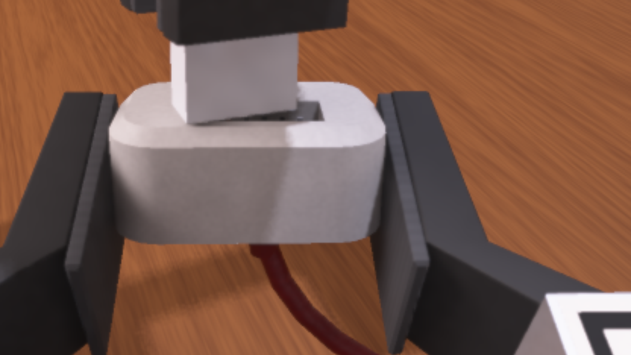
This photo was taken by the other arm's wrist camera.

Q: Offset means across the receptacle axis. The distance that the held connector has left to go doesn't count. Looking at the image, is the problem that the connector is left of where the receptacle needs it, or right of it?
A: It's left of it.
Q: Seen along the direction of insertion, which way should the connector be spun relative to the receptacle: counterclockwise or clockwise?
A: It should be spun clockwise.
